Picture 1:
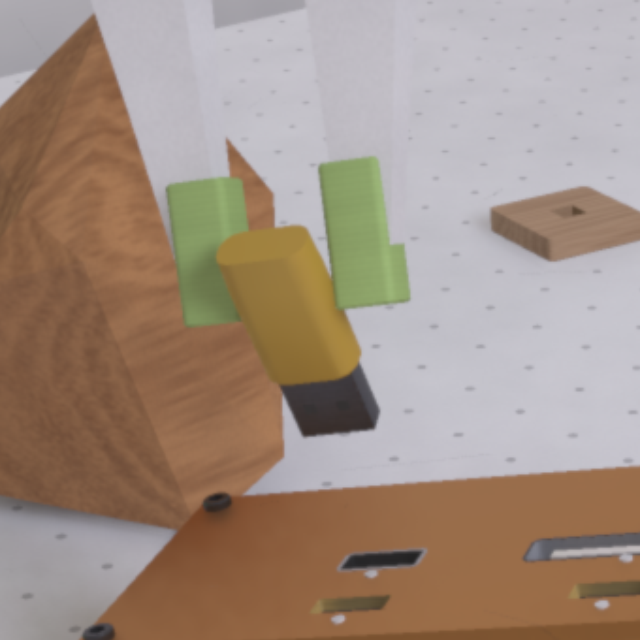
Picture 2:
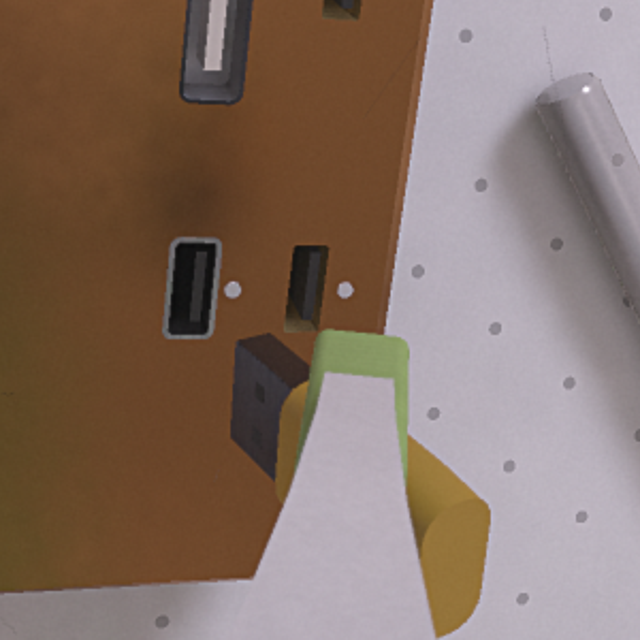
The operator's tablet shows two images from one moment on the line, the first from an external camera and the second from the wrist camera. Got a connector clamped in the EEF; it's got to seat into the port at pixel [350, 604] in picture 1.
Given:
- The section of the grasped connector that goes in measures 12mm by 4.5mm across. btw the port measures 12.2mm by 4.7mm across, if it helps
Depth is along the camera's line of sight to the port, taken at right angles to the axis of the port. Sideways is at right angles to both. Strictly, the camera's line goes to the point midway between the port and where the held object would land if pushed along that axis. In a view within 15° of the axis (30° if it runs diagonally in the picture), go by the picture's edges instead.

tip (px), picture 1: (341, 424)
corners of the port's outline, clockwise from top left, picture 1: (319, 599), (392, 594), (382, 609), (308, 613)
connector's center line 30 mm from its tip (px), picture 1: (274, 272)
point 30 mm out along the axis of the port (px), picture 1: (302, 425)
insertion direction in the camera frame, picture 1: [0.20, 0.89, 0.41]
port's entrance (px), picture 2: (306, 289)
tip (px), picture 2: (249, 384)
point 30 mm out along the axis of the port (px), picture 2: (372, 411)
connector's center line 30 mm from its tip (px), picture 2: (417, 537)
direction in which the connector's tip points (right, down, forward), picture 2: [-0.53, -0.30, 0.79]
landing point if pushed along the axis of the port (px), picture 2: (211, 287)
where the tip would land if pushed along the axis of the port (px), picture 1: (378, 567)

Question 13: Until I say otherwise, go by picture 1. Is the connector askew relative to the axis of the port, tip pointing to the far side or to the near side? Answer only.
far side

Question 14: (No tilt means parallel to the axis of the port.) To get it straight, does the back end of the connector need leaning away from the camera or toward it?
Away from the camera

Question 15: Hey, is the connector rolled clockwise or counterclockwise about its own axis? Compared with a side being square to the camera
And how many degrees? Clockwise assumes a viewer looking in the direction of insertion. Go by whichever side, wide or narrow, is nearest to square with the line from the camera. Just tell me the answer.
clockwise, 27.4 degrees

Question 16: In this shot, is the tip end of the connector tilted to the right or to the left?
It's tilted to the right.

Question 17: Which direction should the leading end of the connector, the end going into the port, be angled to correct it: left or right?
left

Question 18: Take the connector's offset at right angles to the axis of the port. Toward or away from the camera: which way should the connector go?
Toward the camera

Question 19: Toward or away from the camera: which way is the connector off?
Away from the camera

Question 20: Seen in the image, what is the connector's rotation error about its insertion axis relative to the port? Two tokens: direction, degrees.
anticlockwise 2.7

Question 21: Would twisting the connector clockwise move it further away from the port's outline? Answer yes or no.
No

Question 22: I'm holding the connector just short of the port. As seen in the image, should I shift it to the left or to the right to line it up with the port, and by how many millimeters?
To the left, 5.7 mm

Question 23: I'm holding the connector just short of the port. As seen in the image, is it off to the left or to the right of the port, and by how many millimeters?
To the right, 5.7 mm

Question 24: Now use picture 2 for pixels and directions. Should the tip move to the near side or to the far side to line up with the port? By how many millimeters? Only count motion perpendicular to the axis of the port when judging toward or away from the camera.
far side, 6.2 mm
